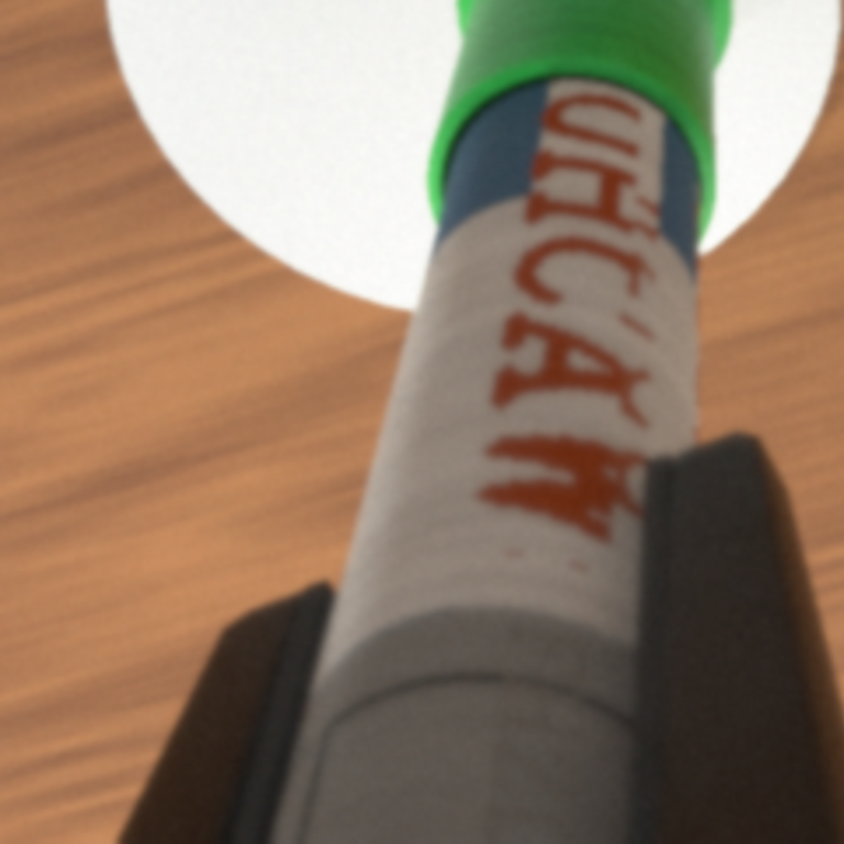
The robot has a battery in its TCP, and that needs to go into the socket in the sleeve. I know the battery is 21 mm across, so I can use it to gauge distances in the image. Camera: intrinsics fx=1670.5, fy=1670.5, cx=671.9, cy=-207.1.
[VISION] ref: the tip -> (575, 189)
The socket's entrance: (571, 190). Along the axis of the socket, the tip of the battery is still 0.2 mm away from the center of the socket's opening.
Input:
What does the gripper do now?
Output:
It's lined up and straight, so guide it straight in.
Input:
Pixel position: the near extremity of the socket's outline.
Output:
(586, 74)
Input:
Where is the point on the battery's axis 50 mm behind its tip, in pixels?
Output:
(509, 683)
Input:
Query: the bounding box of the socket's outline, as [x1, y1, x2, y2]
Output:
[439, 73, 703, 301]
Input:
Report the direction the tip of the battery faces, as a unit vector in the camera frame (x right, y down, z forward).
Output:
[0.02, -0.33, 0.94]
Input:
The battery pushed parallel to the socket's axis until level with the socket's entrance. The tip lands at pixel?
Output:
(575, 188)
